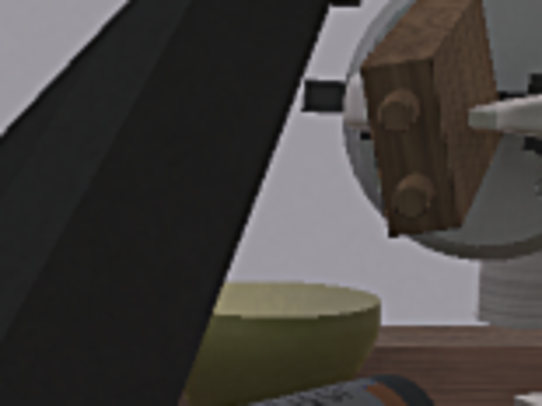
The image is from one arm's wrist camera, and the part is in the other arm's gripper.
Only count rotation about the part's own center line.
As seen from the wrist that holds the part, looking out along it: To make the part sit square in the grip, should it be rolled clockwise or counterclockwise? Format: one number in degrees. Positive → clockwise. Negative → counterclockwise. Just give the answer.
-12.2
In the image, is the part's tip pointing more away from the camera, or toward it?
Toward
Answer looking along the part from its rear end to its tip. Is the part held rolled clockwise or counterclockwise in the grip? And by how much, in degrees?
Clockwise, 12.2°
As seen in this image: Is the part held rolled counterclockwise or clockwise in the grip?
Counterclockwise
